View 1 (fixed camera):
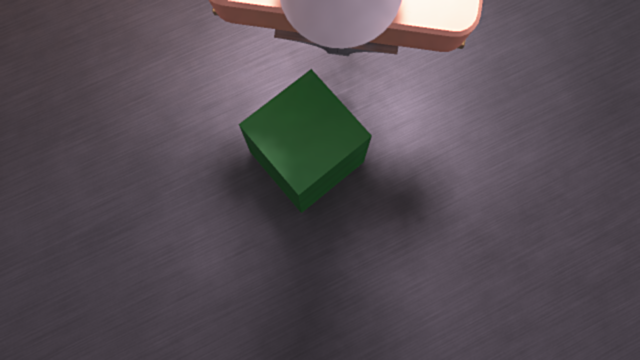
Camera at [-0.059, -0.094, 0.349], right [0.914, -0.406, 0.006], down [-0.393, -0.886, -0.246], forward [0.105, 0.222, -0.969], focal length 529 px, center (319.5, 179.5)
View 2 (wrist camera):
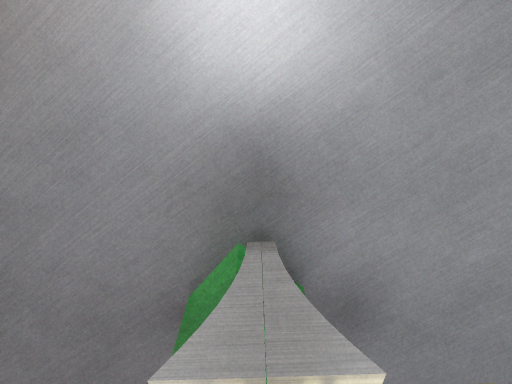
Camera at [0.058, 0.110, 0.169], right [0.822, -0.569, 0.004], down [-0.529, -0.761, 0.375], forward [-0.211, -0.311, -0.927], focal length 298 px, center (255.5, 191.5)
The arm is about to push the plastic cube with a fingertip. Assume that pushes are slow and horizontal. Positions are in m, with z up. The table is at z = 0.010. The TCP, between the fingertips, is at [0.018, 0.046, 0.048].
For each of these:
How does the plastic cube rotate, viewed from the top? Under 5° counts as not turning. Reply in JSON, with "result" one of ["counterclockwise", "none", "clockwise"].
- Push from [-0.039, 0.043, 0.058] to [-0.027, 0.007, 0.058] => {"result": "none"}
